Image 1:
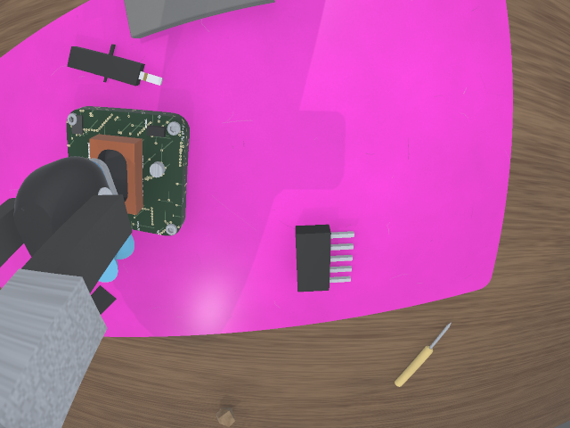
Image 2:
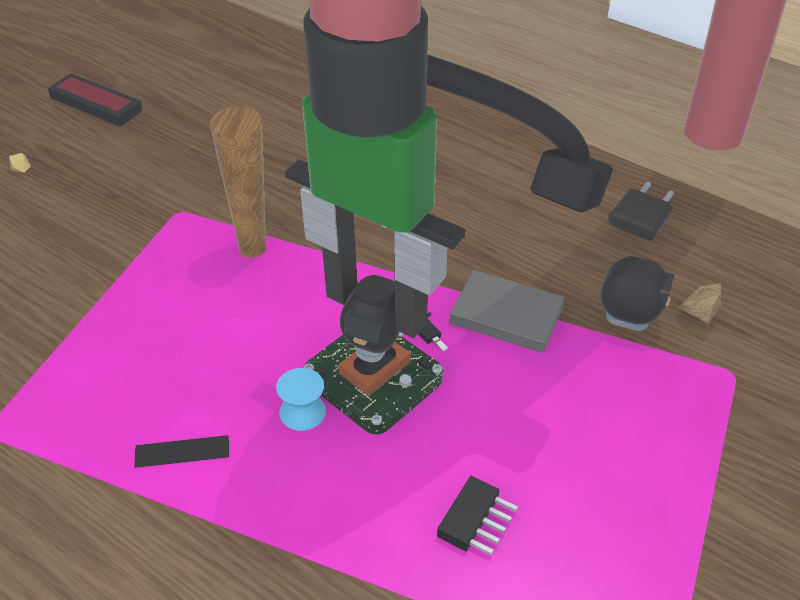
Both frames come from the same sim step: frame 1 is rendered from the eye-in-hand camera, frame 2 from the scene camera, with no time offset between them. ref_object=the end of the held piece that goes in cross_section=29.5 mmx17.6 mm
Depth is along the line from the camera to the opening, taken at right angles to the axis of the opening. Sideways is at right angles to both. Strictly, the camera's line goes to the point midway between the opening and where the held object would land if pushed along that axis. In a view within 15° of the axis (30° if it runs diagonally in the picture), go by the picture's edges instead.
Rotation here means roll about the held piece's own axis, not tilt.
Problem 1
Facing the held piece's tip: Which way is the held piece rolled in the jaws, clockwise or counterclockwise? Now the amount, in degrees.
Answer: Clockwise, 10°
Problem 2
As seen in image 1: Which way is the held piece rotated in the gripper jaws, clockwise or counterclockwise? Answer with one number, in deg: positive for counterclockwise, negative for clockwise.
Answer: 10
